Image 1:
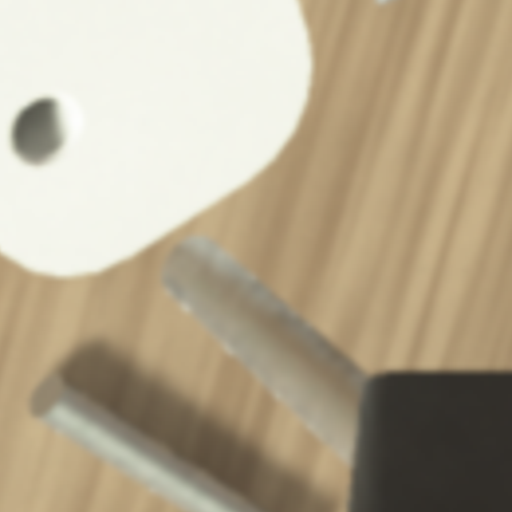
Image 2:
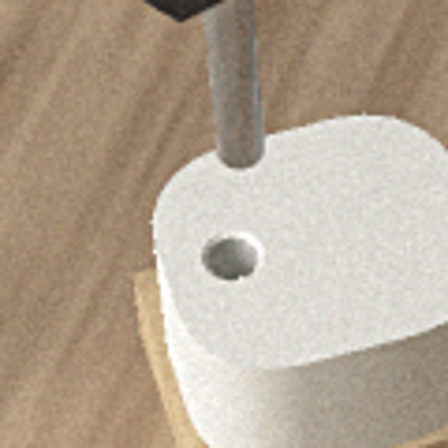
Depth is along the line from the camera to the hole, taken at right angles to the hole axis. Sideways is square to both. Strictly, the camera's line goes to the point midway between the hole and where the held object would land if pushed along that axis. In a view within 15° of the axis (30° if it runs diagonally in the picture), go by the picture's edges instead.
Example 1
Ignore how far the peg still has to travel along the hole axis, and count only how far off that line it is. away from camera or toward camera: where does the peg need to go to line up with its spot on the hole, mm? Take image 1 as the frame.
toward camera, 4.6 mm
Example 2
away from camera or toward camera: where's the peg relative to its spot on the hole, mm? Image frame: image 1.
away from camera, 4.6 mm
